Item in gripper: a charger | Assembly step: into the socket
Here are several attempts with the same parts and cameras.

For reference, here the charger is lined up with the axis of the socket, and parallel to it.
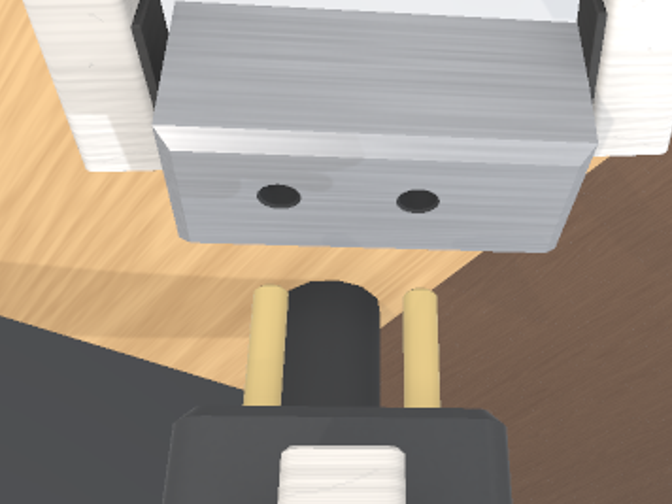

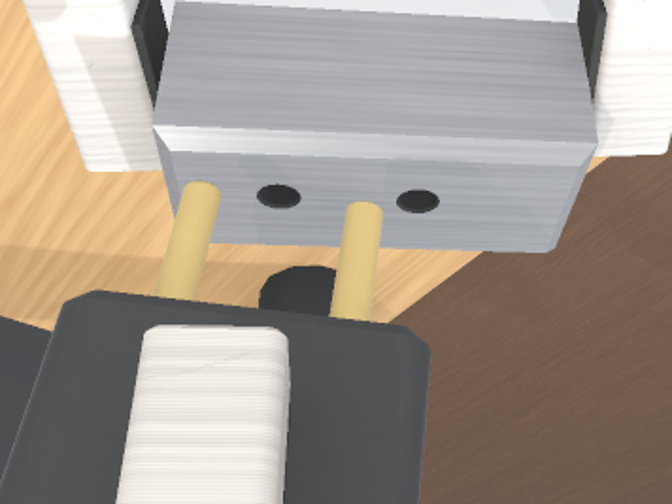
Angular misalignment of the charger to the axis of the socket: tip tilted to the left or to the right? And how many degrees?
right, 6 deg

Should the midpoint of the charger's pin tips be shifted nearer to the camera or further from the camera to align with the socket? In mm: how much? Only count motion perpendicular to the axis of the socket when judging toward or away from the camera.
further, 14.2 mm

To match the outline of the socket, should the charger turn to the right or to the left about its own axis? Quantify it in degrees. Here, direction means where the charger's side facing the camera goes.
0 deg
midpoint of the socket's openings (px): (348, 199)
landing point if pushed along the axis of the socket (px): (289, 132)

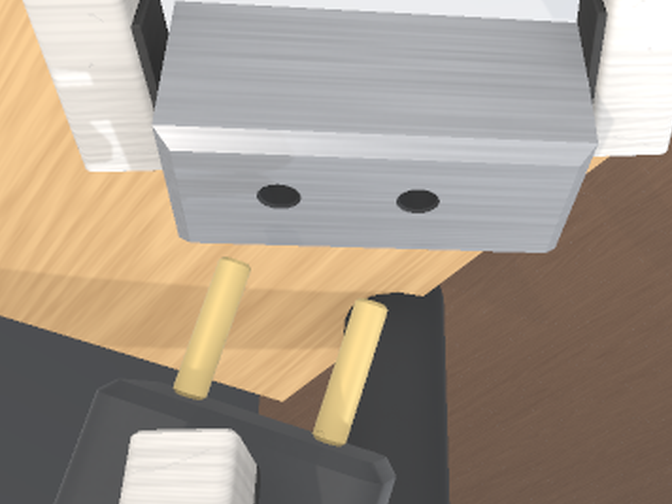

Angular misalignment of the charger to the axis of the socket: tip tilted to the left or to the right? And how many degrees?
right, 16 deg

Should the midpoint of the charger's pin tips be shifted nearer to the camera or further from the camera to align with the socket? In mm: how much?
nearer, 1.3 mm

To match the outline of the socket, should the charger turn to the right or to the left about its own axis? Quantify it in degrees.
right, 7 deg
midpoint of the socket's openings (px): (348, 199)
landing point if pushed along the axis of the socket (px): (308, 202)

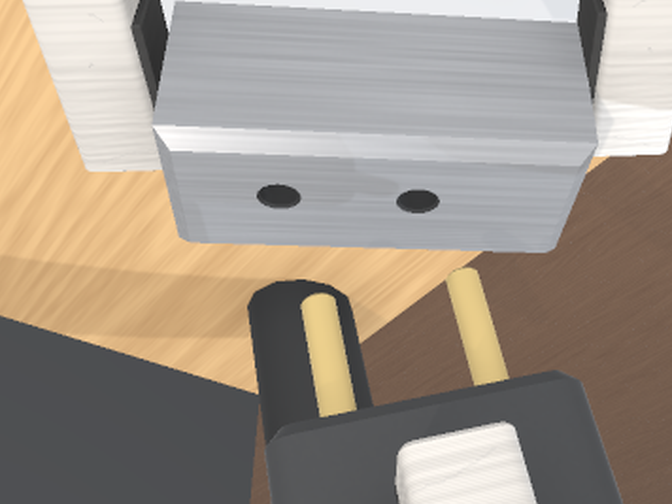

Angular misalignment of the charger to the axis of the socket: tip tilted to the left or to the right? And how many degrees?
left, 12 deg

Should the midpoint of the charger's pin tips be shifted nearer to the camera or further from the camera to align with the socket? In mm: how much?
nearer, 0.4 mm

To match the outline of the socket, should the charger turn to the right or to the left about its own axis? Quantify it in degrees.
right, 3 deg
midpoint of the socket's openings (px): (348, 199)
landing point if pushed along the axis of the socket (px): (390, 201)

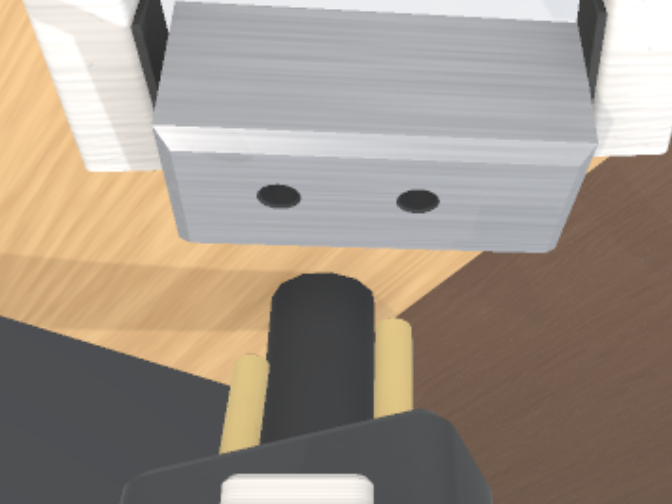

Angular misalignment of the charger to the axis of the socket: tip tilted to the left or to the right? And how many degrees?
right, 1 deg

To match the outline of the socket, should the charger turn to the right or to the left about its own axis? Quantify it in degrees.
right, 25 deg
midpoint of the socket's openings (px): (348, 199)
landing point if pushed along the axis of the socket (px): (328, 198)
